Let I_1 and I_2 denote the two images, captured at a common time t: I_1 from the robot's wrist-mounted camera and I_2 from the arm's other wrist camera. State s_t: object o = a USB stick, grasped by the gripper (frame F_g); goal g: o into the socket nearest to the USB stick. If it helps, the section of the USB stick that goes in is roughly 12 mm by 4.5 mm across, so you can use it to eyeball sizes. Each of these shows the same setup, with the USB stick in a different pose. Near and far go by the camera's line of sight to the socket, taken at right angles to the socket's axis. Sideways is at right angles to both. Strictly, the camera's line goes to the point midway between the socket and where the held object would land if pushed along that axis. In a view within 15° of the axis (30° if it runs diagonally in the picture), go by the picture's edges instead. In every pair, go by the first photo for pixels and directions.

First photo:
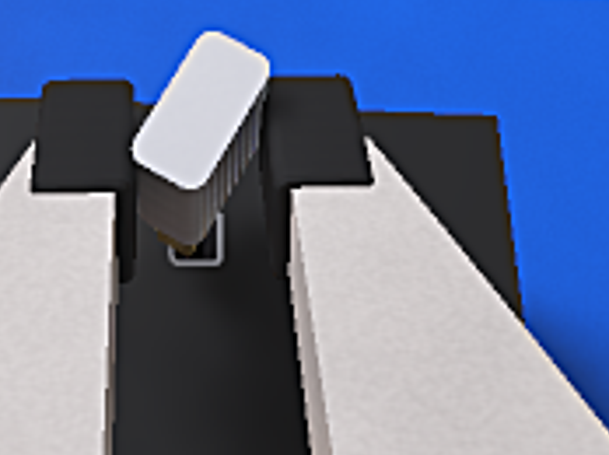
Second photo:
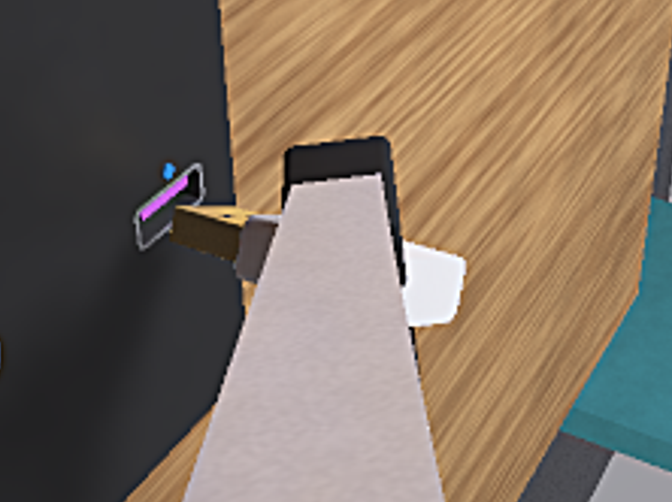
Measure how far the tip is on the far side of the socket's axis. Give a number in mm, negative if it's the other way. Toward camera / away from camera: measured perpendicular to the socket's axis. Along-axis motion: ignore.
-2
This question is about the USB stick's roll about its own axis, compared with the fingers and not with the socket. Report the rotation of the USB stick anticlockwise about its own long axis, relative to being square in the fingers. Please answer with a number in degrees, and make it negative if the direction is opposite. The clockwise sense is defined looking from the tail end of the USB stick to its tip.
-31.6
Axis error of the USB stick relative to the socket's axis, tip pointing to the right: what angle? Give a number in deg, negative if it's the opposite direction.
5.1
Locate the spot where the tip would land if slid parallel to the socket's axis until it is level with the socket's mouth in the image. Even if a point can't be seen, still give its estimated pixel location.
(191, 223)
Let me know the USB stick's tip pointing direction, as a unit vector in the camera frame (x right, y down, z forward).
[-0.05, 0.41, 0.91]
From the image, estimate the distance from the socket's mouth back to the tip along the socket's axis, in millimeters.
6 mm

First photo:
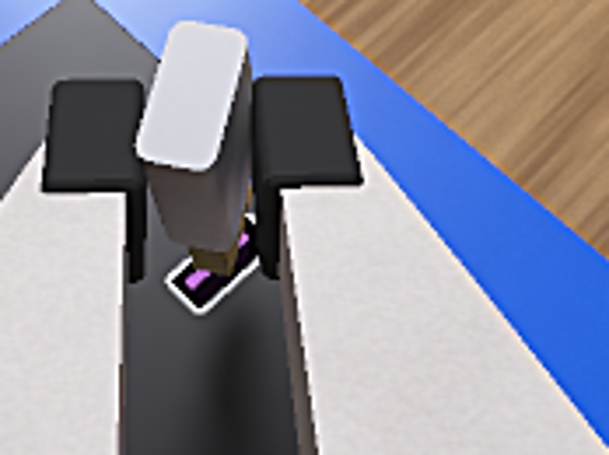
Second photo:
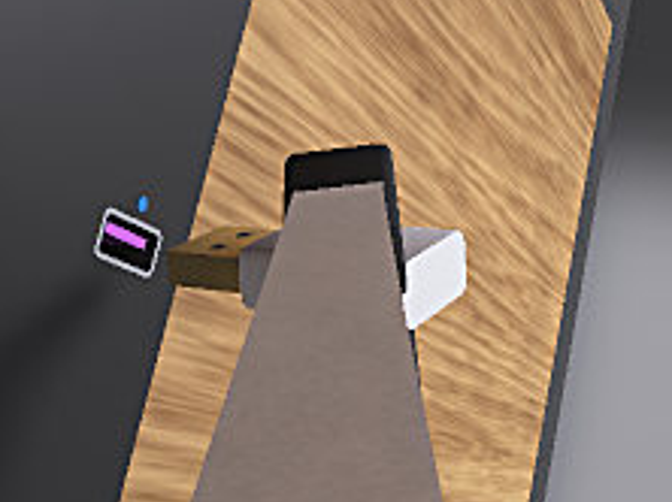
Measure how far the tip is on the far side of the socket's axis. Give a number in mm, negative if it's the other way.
0
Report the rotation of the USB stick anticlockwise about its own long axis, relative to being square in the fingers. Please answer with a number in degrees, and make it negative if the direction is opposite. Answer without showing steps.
-16.3
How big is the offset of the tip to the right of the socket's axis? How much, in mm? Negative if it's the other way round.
0
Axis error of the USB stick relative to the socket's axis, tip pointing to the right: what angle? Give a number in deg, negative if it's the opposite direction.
6.4
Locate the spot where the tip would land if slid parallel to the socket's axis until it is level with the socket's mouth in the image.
(222, 261)
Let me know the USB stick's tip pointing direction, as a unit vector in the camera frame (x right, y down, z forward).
[0.07, 0.51, 0.86]
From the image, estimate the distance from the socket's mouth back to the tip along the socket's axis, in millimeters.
10 mm

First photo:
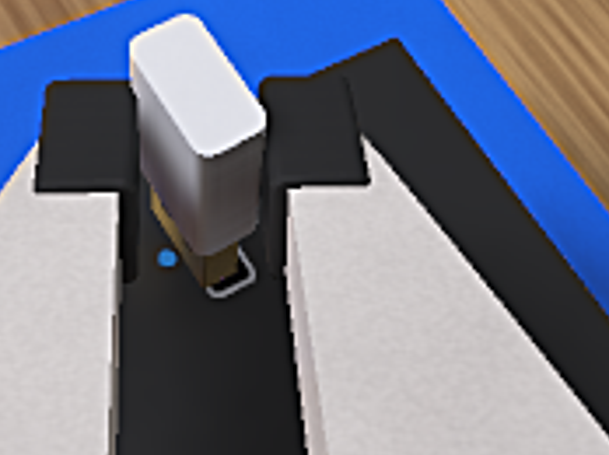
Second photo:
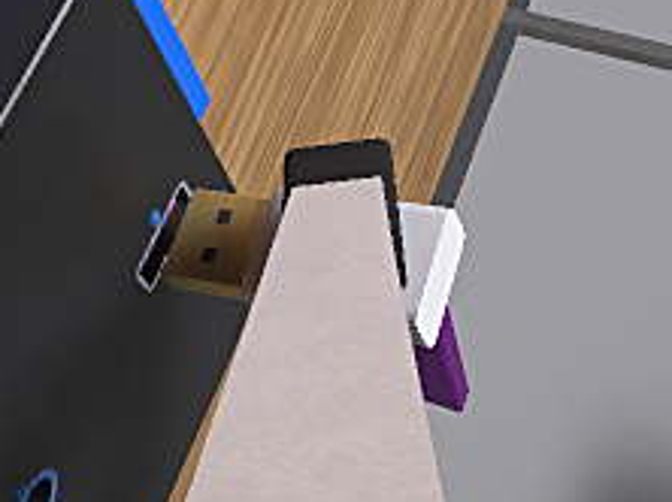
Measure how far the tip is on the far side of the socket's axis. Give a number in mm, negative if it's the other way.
-2
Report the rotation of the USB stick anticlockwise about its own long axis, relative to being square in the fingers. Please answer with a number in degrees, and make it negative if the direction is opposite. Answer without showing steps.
28.9
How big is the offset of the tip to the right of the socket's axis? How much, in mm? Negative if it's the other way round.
-1
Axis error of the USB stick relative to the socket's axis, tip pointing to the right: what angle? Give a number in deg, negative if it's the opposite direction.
9.5
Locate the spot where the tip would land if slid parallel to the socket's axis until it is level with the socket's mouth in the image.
(187, 253)
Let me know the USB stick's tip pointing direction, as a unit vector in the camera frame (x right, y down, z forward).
[-0.04, 0.58, 0.81]
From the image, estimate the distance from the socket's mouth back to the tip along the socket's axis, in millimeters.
4 mm

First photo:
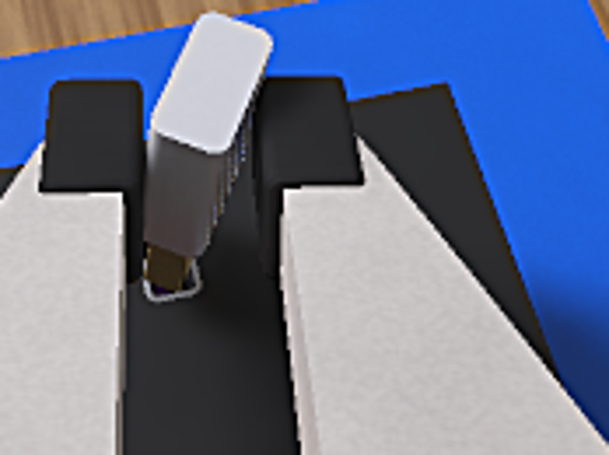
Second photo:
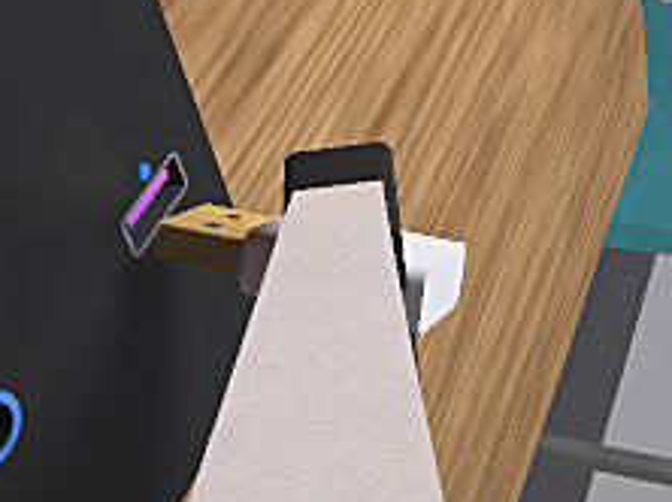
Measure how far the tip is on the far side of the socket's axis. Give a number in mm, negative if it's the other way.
-2
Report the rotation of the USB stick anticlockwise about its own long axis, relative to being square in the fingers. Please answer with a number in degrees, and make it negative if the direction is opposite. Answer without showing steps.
-22.3
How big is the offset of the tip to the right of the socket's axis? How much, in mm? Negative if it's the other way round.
2
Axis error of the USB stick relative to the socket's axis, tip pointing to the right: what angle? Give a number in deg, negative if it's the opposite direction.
-5.3
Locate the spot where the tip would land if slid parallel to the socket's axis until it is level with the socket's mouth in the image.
(179, 259)
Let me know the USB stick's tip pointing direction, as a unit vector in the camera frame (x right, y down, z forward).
[-0.14, 0.59, 0.79]
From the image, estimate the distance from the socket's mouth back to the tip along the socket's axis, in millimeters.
4 mm

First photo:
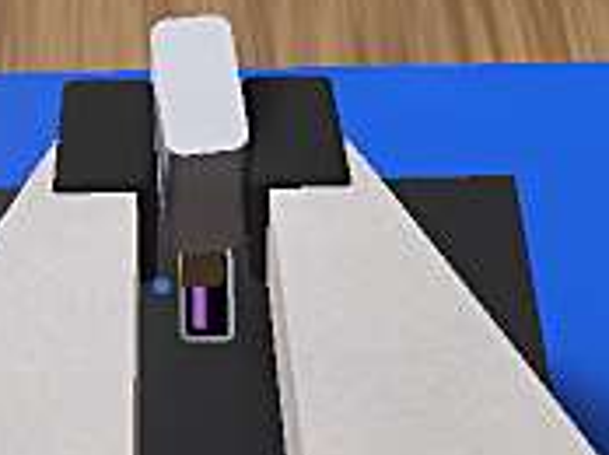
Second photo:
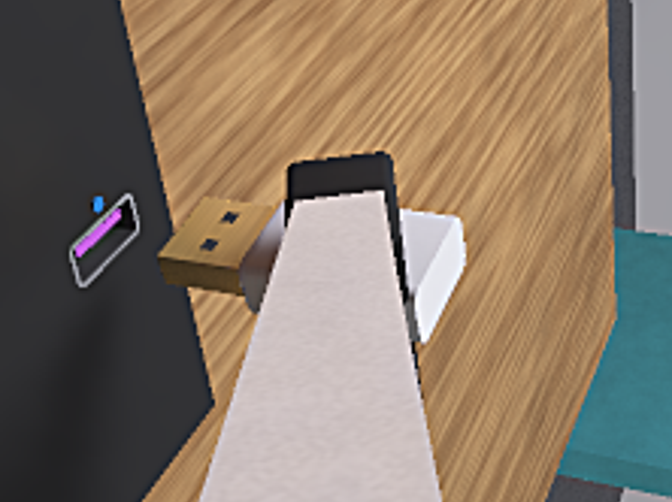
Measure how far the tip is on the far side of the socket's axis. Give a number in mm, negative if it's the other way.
1
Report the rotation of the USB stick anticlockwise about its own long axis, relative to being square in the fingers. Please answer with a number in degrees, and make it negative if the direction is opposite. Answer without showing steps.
5.8
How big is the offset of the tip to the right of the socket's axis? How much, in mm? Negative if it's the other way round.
-1
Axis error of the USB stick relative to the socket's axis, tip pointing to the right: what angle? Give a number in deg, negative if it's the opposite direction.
0.0
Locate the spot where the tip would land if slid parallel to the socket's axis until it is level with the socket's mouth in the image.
(194, 280)
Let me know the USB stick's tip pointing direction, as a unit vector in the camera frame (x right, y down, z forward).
[-0.04, 0.58, 0.81]
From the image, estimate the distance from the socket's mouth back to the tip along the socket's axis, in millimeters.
12 mm

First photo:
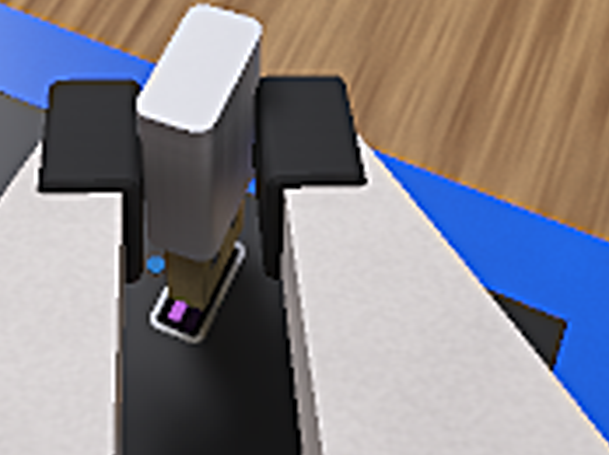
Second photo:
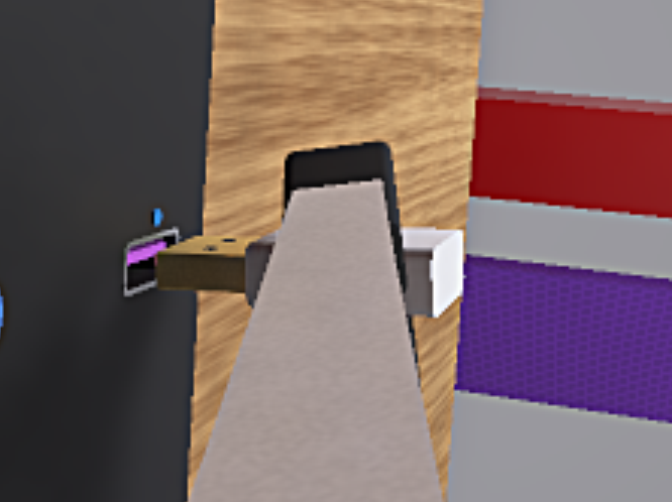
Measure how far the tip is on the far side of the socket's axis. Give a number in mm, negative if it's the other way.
2
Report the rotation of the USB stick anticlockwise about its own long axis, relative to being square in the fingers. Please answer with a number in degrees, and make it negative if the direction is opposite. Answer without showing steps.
-24.5
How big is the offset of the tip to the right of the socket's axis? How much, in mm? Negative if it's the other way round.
1
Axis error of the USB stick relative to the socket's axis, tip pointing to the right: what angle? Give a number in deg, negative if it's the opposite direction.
4.7
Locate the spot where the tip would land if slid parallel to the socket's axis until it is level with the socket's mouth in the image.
(204, 273)
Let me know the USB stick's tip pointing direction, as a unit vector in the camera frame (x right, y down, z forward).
[-0.01, 0.69, 0.73]
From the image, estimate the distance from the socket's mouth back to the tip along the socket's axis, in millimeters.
3 mm
